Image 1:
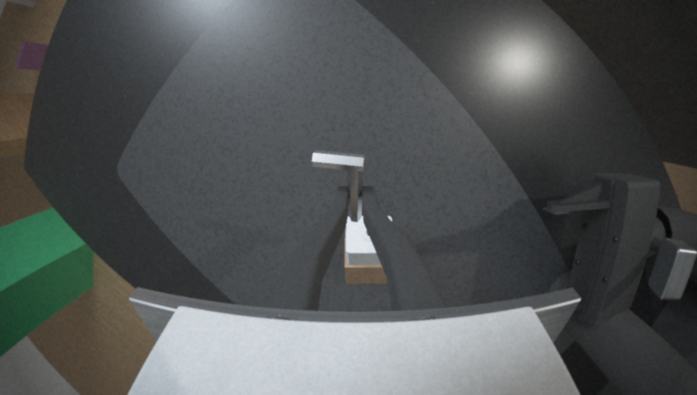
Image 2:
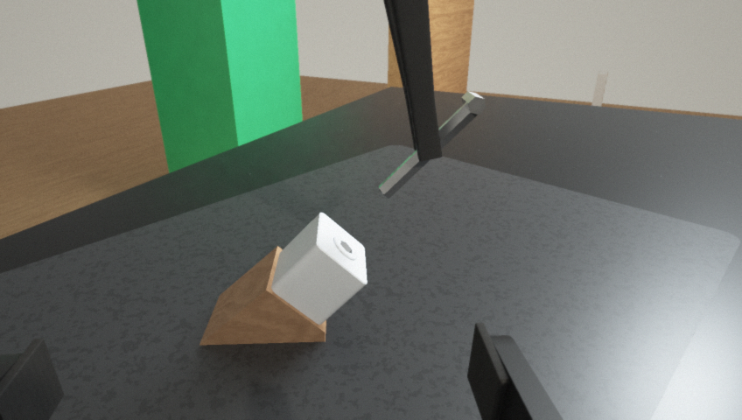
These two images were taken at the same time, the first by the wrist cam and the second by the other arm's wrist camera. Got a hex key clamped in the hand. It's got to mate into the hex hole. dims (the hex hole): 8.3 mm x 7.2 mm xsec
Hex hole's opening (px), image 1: (370, 231)
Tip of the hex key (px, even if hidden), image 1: (355, 217)
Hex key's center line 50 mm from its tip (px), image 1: (355, 170)
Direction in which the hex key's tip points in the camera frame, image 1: [0.02, 0.52, 0.85]
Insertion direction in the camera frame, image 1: [0.02, 0.52, 0.85]
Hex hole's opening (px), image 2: (346, 246)
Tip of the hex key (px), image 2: (383, 192)
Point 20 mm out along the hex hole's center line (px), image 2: (377, 218)
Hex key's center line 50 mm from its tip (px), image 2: (465, 114)
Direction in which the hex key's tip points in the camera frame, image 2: [-0.70, 0.66, 0.28]
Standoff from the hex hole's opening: 27.7 mm
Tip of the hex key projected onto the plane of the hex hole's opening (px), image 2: (342, 231)
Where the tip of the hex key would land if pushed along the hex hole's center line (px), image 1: (355, 235)
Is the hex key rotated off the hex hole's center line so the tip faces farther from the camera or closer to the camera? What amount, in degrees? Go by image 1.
0°
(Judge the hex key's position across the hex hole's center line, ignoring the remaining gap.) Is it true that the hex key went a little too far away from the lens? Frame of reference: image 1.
No
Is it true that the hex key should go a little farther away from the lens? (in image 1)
Yes
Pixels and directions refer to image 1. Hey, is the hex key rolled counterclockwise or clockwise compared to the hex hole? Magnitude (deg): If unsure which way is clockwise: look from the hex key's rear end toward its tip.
Clockwise, 8°
